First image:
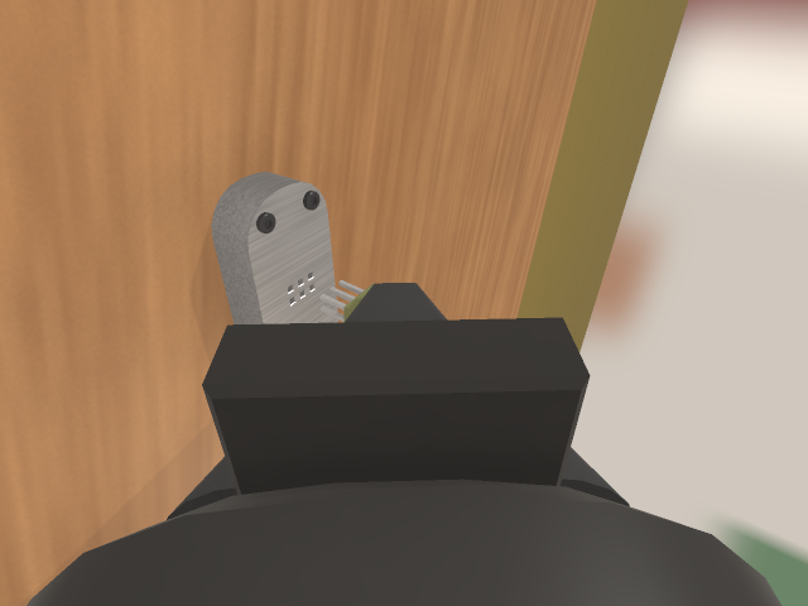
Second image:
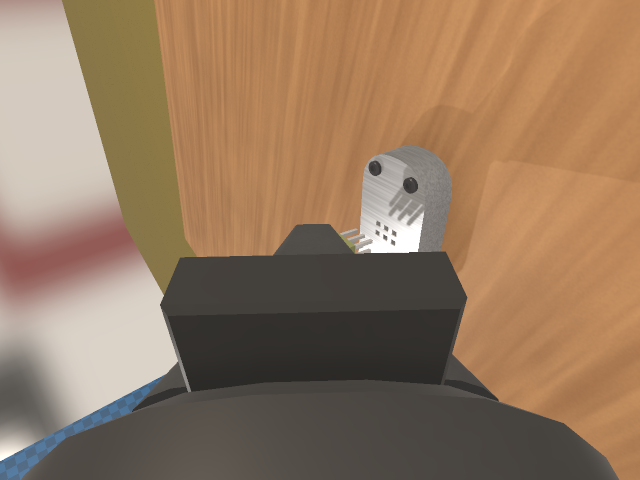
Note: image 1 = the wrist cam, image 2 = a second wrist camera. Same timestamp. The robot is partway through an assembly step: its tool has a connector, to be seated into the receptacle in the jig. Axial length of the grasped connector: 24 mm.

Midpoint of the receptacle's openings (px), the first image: (302, 288)
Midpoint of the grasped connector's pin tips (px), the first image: (331, 295)
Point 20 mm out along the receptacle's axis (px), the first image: (366, 314)
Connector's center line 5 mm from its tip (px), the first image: (347, 302)
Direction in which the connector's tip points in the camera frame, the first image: [-0.85, -0.37, 0.39]
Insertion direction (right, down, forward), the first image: [-0.83, -0.32, 0.47]
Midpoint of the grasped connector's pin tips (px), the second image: (363, 240)
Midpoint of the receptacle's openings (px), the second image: (385, 233)
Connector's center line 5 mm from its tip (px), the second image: (350, 244)
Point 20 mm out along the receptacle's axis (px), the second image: (336, 256)
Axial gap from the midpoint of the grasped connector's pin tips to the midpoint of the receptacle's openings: 8.1 mm
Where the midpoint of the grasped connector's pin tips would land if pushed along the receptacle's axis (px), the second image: (382, 231)
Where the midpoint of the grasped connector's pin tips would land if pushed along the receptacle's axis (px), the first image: (306, 285)

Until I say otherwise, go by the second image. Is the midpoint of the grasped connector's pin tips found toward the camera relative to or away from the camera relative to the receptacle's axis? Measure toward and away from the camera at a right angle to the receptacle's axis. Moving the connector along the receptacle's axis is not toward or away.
Away

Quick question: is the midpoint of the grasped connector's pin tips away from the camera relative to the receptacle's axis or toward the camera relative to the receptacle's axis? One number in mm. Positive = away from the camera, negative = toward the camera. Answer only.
1.2

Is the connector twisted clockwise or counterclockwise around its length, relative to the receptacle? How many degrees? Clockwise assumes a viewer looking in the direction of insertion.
0 degrees

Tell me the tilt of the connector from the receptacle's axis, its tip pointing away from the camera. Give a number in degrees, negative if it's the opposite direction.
2

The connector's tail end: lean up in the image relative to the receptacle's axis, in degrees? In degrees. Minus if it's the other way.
5

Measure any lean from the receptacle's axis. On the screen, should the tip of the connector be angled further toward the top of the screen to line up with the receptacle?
Yes
